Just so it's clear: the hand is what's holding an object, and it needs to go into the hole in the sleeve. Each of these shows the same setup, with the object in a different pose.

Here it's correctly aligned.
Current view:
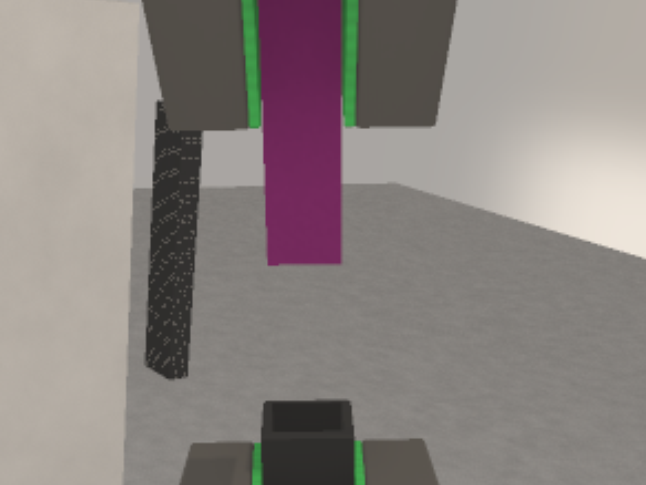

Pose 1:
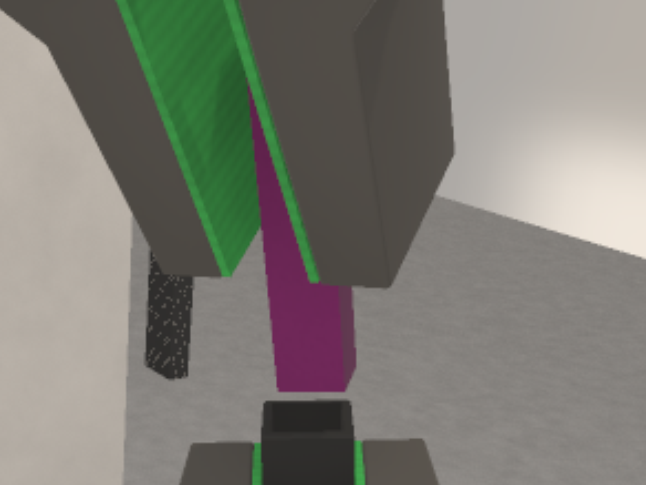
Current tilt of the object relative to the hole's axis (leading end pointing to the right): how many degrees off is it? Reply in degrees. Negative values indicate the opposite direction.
+4

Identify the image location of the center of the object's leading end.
(317, 378)

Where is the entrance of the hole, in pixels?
(307, 416)

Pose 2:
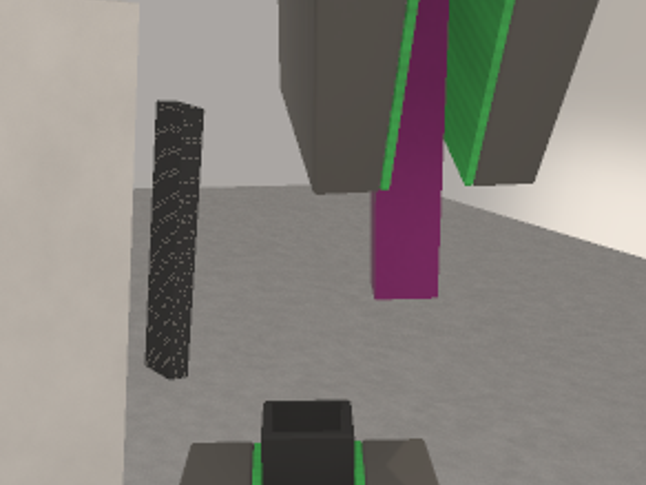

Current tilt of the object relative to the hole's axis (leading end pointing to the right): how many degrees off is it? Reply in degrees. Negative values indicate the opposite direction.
0

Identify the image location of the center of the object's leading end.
(403, 289)

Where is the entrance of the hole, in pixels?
(307, 416)

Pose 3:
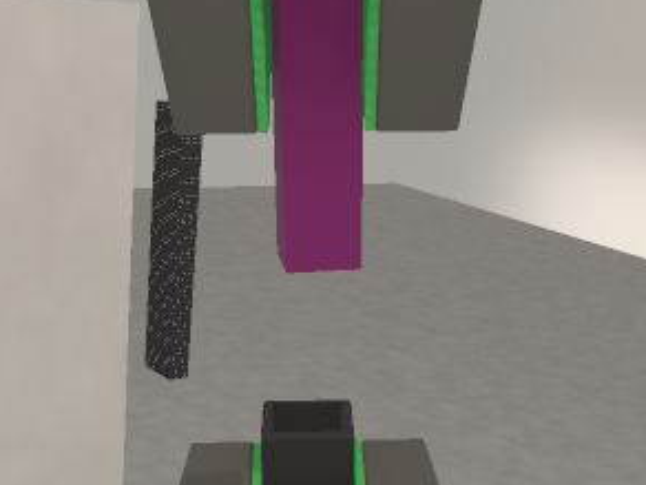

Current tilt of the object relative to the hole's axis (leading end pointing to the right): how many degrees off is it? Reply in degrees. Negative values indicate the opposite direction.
0

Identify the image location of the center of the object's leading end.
(318, 261)

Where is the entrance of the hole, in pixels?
(307, 416)

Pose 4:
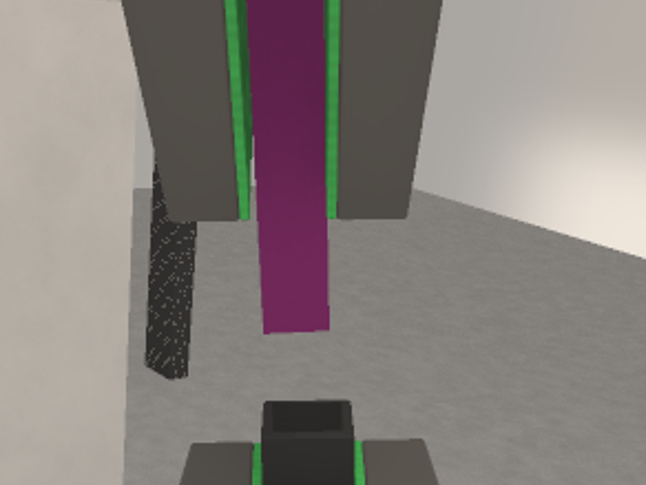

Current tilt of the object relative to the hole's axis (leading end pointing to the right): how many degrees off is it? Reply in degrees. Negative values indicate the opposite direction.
+1

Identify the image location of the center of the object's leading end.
(294, 321)

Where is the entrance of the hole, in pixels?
(307, 416)

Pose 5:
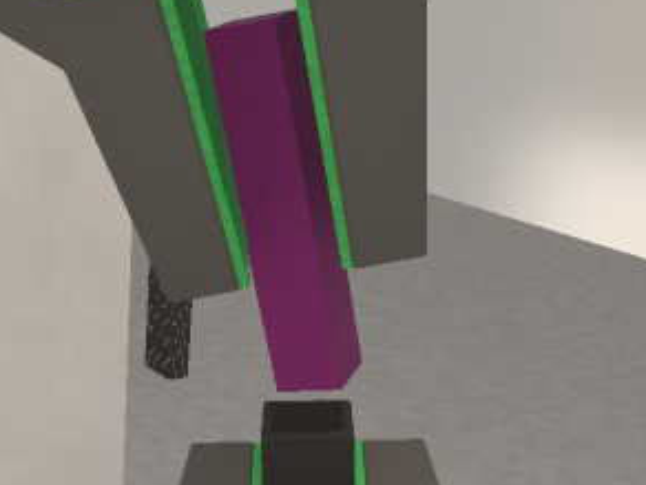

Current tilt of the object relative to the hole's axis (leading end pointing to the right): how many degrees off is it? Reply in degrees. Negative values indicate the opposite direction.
+10

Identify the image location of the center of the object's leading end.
(320, 377)

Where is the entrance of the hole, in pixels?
(307, 416)
